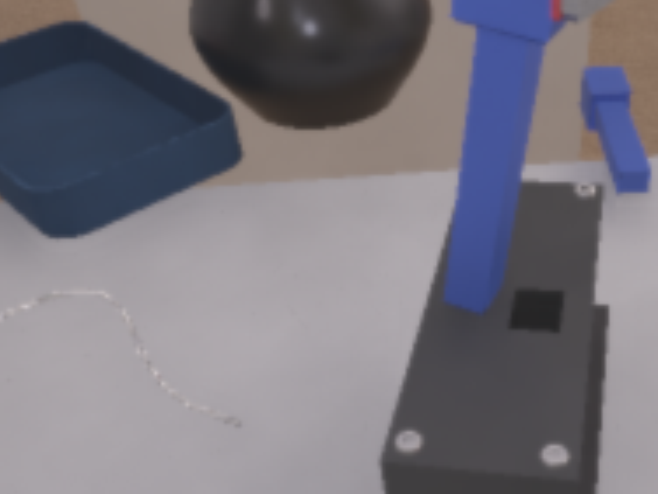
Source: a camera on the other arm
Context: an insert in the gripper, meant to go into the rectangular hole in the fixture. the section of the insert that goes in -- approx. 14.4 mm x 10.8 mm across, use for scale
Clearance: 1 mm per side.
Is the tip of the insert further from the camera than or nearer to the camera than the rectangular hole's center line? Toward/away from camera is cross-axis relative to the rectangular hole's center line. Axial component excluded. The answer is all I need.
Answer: further
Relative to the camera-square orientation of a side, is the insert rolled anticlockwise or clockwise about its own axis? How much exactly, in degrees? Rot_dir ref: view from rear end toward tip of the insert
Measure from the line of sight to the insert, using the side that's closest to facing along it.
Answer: clockwise, 16 degrees
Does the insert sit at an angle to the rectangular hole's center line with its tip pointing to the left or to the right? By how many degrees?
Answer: left, 8 degrees
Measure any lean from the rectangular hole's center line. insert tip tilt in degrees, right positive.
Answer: -8
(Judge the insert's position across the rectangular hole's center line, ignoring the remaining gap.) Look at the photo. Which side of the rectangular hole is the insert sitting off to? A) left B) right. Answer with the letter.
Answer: A
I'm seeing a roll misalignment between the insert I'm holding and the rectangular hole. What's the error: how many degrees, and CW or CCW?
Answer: 12° CW
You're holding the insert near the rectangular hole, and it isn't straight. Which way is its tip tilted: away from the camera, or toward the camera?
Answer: toward
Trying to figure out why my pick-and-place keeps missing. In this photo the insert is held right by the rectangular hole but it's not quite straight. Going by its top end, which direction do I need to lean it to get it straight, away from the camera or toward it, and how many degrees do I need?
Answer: Toward the camera, 2°
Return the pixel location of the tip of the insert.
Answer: (472, 295)
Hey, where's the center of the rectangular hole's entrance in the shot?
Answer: (537, 309)
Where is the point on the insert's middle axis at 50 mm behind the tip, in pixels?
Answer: (502, 103)
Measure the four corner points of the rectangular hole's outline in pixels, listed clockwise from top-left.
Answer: (515, 288), (564, 291), (559, 332), (508, 328)
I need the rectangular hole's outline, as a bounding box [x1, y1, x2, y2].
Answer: [508, 288, 564, 332]
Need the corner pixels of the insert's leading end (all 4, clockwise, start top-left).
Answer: (464, 276), (498, 287), (481, 314), (446, 302)
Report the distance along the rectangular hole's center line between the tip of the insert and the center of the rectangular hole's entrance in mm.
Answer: 1.3 mm
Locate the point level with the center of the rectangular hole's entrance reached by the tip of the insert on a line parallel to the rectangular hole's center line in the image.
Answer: (473, 299)
